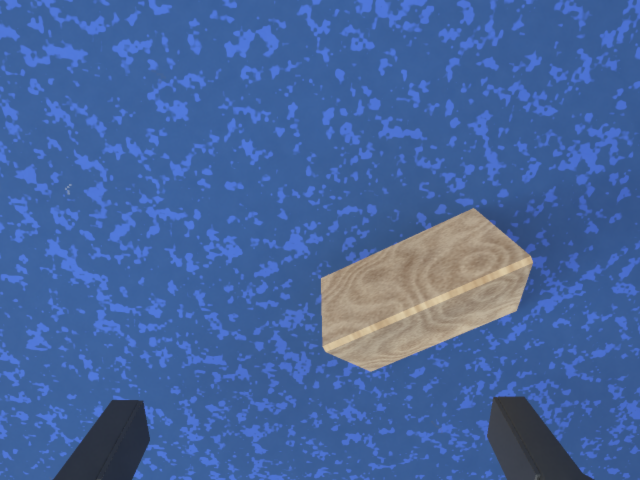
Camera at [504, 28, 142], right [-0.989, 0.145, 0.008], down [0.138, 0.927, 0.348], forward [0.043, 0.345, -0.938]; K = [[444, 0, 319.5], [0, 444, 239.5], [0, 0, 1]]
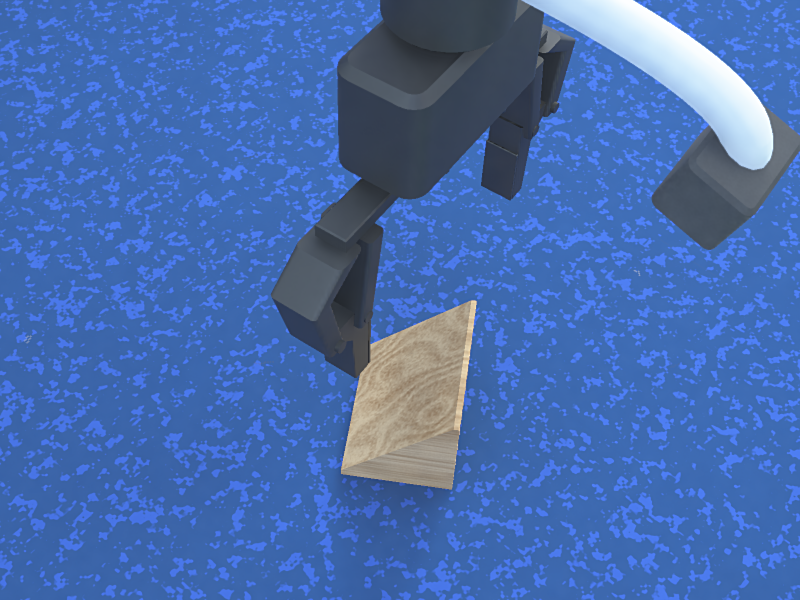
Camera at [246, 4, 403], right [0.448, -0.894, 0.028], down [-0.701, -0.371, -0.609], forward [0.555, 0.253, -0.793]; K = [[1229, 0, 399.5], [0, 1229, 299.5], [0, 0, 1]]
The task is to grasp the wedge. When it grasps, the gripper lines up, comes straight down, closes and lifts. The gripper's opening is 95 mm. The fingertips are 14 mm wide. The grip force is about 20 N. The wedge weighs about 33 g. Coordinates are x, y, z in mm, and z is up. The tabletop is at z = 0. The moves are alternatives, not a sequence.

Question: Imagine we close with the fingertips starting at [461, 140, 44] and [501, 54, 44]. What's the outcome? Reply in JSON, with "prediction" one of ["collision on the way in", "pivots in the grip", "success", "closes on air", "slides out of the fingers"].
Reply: {"prediction": "closes on air"}

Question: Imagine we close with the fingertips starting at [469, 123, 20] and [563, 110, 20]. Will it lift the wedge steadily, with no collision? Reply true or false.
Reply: false
